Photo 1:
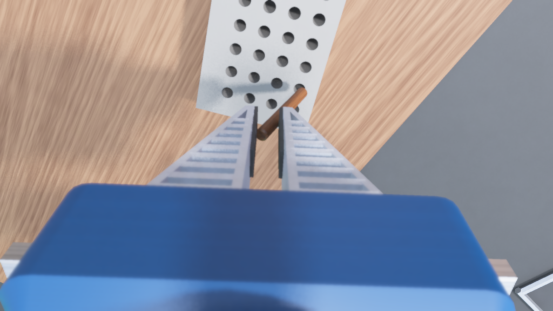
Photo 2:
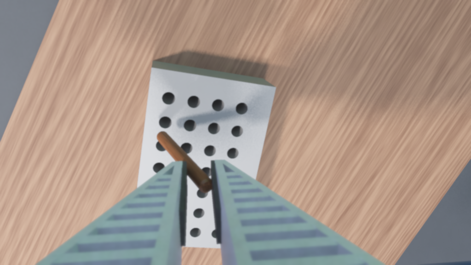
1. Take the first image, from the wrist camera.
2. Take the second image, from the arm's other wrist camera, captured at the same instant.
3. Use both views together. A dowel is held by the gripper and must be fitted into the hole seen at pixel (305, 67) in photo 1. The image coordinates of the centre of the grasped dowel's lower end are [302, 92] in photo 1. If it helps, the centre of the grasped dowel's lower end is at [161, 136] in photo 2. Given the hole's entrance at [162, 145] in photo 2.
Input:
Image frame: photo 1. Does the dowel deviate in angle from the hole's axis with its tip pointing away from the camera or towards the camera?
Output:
away
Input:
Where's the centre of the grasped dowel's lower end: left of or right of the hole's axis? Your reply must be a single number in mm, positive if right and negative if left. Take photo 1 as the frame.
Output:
-0.3
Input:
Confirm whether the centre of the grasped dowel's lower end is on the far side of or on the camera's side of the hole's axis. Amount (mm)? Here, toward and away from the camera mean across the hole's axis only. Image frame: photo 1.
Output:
far side, 7.8 mm
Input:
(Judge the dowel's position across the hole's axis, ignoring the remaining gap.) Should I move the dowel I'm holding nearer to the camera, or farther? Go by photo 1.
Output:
I should move it nearer.
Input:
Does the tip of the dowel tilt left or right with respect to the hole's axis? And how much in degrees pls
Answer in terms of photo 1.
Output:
right, 16 degrees
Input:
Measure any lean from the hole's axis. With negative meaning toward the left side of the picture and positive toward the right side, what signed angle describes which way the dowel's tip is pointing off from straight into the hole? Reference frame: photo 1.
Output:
+16°
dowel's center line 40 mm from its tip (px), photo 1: [267, 128]
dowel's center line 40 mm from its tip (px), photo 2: [199, 178]
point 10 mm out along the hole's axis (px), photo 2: [162, 154]
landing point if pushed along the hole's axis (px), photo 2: [161, 128]
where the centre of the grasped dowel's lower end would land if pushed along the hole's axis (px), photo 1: [303, 83]
